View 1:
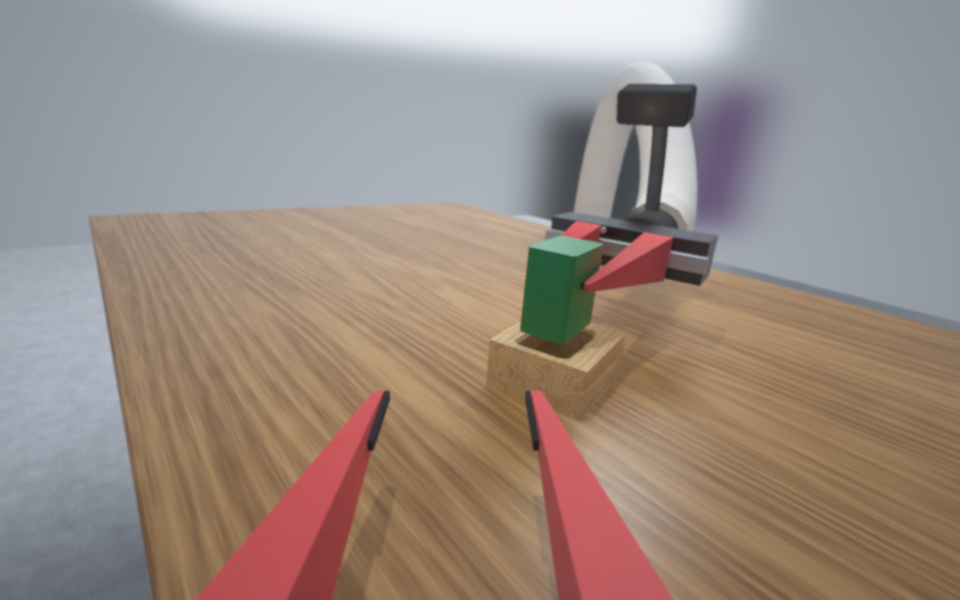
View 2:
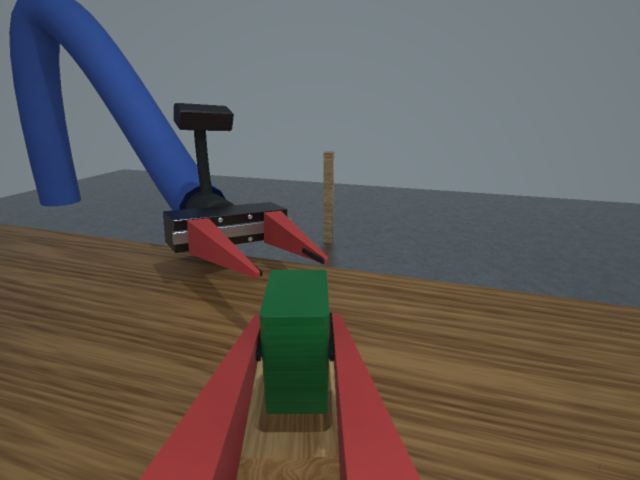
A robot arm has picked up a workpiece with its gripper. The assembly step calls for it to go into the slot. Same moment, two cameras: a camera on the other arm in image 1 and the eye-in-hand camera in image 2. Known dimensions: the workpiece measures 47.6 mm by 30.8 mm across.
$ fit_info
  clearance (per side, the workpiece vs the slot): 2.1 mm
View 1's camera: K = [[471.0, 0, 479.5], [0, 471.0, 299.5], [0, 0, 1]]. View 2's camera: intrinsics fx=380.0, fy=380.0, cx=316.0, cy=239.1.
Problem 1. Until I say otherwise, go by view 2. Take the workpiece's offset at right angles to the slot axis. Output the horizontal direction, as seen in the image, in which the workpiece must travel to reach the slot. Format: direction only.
left
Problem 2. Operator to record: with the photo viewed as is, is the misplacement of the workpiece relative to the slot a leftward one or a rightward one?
Rightward
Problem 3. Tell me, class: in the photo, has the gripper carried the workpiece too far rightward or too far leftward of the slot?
It has carried it too far rightward.
